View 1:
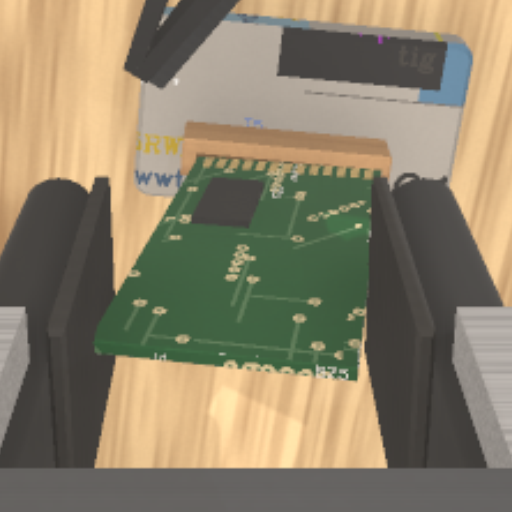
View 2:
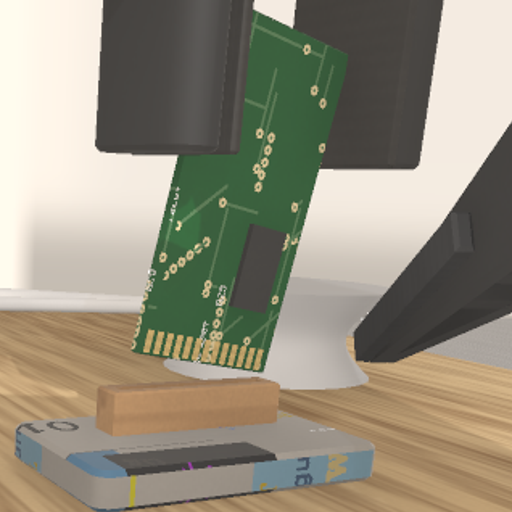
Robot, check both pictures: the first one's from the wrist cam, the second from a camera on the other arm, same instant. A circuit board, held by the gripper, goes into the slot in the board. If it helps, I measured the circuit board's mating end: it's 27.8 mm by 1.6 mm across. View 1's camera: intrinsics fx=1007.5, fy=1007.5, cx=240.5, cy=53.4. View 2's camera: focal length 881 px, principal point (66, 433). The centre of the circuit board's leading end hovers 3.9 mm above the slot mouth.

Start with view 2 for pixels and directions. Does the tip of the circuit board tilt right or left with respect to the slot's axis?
Left
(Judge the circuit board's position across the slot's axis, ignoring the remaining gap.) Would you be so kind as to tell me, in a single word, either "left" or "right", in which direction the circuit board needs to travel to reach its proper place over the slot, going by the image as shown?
left
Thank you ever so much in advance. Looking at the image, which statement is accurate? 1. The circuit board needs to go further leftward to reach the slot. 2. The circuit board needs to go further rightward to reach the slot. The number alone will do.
1
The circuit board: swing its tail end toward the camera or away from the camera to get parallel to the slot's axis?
Toward
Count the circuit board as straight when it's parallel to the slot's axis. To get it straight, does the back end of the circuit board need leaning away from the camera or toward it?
Toward the camera
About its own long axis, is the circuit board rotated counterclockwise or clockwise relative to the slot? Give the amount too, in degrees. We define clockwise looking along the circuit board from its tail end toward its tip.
6° counterclockwise
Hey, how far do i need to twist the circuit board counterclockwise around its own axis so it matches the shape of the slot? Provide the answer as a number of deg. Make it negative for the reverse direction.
-6
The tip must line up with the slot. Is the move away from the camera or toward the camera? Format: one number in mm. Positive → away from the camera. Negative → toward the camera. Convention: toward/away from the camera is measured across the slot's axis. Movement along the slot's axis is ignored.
+2
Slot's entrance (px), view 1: (286, 167)
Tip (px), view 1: (288, 167)
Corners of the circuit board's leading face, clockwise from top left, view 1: (198, 156), (381, 169), (380, 179), (198, 165)
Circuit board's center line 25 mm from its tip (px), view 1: (262, 240)
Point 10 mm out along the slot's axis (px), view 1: (288, 197)
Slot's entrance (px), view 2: (191, 384)
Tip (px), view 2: (200, 362)
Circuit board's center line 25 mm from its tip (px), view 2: (239, 209)
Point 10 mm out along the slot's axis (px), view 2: (196, 324)
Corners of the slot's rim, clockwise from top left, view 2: (114, 387), (256, 379), (263, 381), (121, 389)
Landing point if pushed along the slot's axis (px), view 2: (198, 386)
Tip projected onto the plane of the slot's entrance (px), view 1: (287, 156)
